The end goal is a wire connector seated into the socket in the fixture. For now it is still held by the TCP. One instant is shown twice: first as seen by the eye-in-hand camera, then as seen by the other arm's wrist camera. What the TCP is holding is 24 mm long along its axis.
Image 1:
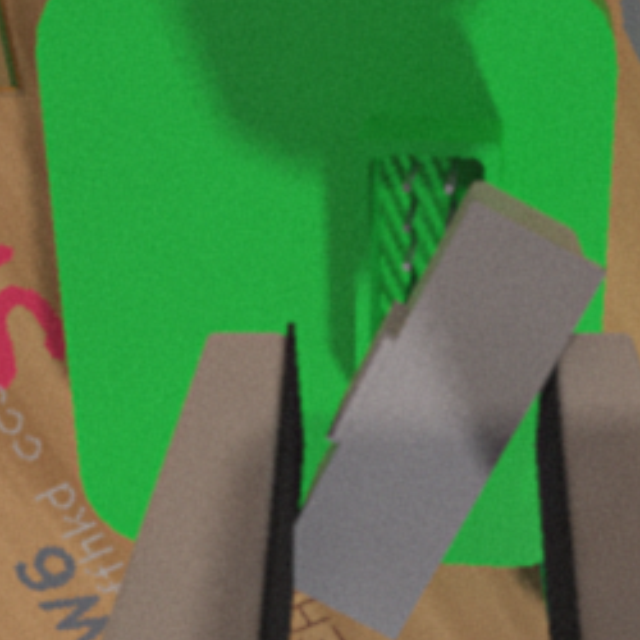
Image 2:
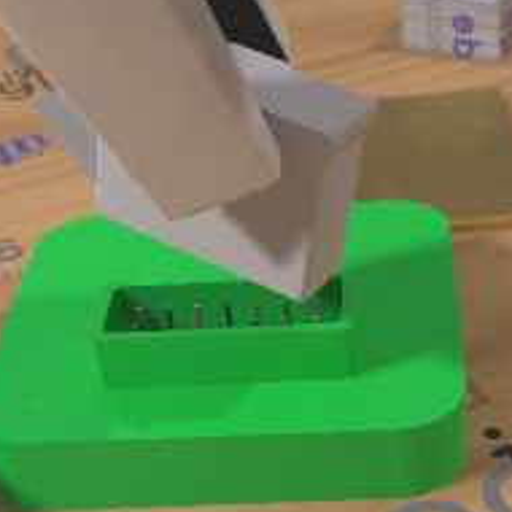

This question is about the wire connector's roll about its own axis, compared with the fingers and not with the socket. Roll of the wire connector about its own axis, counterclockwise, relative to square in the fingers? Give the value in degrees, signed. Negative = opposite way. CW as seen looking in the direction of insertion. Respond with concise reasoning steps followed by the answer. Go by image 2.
Across its leading end, its midline runs from x=116, y=195 to x=324, y=285
Square in the fingers, that would run from x=93, y=225 to x=339, y=252
So it's rolled about 28° clockwise
Final answer: -28

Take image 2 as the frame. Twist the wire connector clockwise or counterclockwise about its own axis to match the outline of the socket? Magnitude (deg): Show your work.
Across its leading end, its midline runs from x=116, y=195 to x=324, y=285
Matched to the socket, that would run from x=94, y=223 to x=339, y=254
So it's rolled about 27° clockwise
Final answer: 27 degrees counterclockwise

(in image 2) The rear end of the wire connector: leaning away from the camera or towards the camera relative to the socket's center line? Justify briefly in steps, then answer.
Leading end at x=217, y=239
10 mm back along its center line: x=223, y=174
If it were straight, that would be at x=207, y=172
The difference has a component of 2.7 px towards the camera
At about 3.72 px/mm, that's 2.7 / 3.72 = 0.7 mm
Its rear end leans asin(0.7 / 10) = 4° that way, so its leading end points away from the camera
Final answer: towards

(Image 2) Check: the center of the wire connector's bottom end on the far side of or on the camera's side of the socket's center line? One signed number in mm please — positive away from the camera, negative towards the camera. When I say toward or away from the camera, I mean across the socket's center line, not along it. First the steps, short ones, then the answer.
Image 2: leading end at x=217, y=239, socket at x=224, y=304
Image 1: leading end at x=444, y=356, socket at x=425, y=311
Let g be the gap along the axis, d the offset away from image 2's camera, and s the offset to the right in image 2
s ≈ 0.3 mm
In image 2 it looks 8.6 mm out along the axis: 0.83 g + 0.56 d = 8.6
In image 1 it looks 2.6 mm across the axis (right is positive): -0.93 d - 0.36 s = 2.6
Solving: g = 12.3 mm, d = -2.9 mm
Final answer: -2.9

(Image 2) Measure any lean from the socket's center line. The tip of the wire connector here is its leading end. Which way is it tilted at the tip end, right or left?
left

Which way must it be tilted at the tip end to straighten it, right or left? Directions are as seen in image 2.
right

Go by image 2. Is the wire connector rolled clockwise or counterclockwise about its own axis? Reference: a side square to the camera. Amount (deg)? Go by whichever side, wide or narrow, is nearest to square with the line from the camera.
29 degrees clockwise

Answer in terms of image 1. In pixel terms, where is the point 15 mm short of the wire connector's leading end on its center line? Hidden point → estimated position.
x=437, y=397

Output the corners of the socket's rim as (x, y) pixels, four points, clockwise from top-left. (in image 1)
x=368, y=154, x=485, y=157, x=478, y=457, x=371, y=452

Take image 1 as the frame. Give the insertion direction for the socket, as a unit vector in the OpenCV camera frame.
[0.09, -0.40, 0.91]

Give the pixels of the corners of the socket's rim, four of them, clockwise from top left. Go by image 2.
x=114, y=287, x=342, y=276, x=341, y=322, x=101, y=333

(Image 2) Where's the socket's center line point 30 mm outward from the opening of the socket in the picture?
x=196, y=107

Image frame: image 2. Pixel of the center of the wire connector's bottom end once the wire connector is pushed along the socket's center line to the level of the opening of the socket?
x=228, y=315

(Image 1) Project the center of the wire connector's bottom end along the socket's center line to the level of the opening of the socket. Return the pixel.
x=453, y=305

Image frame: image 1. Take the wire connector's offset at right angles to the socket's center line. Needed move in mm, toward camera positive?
-1.3 mm

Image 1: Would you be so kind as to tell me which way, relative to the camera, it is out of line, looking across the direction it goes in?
Toward the camera
